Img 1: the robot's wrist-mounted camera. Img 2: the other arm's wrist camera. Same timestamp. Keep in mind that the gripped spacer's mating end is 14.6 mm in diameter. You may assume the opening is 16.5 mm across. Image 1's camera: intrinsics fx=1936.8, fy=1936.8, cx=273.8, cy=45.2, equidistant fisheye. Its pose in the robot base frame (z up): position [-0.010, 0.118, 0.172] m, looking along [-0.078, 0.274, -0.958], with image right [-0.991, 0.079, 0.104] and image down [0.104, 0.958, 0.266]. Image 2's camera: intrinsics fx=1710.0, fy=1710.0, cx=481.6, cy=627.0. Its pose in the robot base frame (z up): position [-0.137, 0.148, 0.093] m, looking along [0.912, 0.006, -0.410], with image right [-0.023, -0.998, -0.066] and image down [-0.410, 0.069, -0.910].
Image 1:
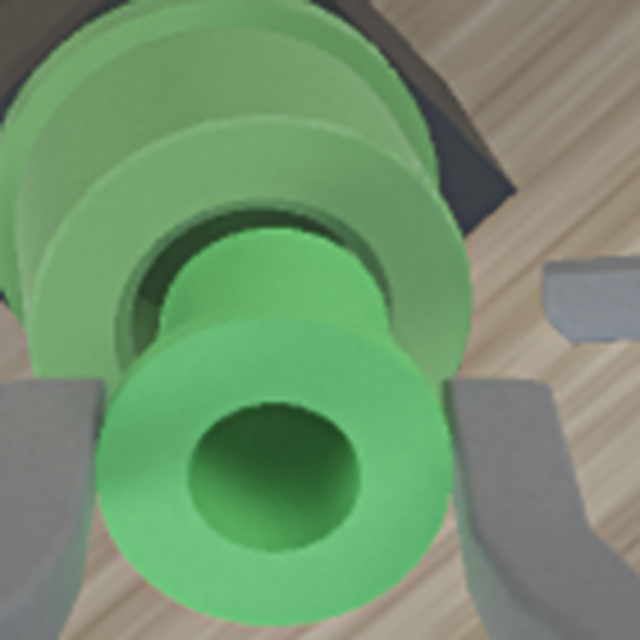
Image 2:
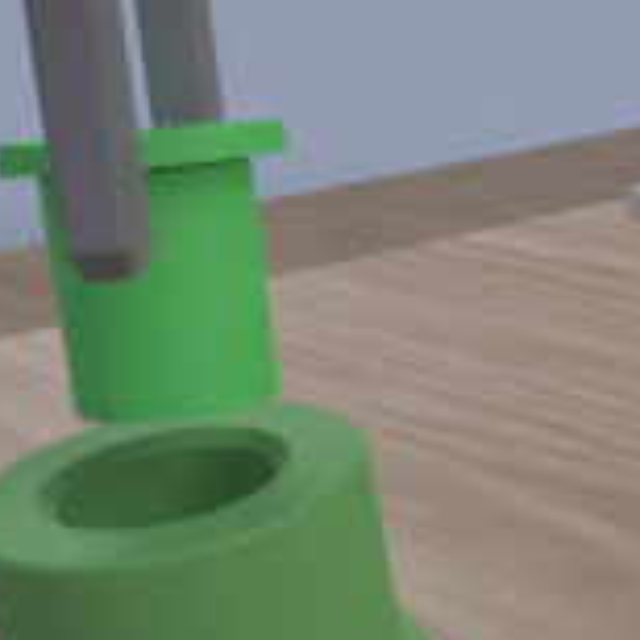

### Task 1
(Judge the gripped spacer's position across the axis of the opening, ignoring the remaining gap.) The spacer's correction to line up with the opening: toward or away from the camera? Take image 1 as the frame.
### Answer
Away
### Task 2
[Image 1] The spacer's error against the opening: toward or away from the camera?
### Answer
Toward
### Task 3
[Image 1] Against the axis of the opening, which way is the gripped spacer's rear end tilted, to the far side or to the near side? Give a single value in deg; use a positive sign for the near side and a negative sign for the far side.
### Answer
5
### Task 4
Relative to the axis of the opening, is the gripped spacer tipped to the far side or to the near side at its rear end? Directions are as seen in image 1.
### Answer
near side
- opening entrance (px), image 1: (255, 327)
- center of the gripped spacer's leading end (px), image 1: (274, 334)
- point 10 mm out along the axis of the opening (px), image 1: (280, 401)
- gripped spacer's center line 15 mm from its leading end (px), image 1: (274, 447)
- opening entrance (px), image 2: (163, 474)
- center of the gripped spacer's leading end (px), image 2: (177, 401)
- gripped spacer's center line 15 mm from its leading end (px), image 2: (147, 187)
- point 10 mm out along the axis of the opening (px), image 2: (131, 345)
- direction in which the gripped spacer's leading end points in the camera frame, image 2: [0.08, 0.95, 0.31]
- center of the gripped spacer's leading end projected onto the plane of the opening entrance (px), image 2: (194, 473)
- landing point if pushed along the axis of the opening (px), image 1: (260, 295)
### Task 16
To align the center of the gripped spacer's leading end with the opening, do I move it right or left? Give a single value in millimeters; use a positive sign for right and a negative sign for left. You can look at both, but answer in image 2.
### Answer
-2.2
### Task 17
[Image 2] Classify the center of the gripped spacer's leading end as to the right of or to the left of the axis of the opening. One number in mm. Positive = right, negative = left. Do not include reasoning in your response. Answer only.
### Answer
2.2
